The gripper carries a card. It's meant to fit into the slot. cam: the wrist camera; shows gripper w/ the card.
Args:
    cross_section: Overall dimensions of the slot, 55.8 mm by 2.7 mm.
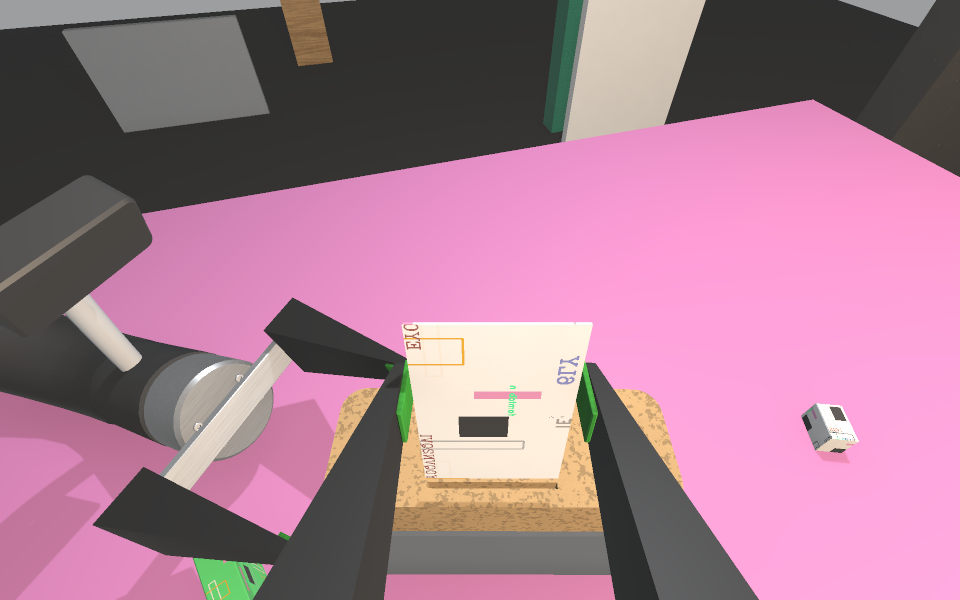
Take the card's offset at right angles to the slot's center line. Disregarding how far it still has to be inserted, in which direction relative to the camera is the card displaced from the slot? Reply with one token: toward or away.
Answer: toward
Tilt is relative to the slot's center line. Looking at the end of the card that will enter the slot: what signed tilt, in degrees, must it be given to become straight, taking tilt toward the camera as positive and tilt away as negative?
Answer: -8°
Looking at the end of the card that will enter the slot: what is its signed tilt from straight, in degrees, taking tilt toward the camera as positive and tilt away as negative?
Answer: 8°
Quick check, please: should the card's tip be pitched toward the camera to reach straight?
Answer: No
